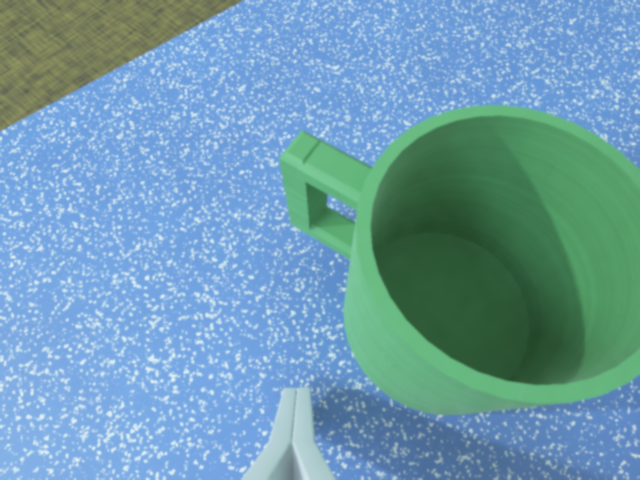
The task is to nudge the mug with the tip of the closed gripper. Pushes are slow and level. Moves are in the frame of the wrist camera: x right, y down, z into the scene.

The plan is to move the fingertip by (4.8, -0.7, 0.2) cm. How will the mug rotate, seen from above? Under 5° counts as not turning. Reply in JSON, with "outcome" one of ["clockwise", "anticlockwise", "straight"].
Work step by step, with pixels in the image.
The push goes from (297, 407) to (434, 386).
In the image, it goes mostly right.
The center of mass is at (444, 280). Projected to the push's height, it's at (427, 301).
The push's line passes below the center of mass.
Pushing right, below the center of mass, turns it counterclockwise.
Answer: {"outcome": "anticlockwise"}

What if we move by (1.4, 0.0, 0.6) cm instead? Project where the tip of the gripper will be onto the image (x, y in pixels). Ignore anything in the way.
(335, 400)
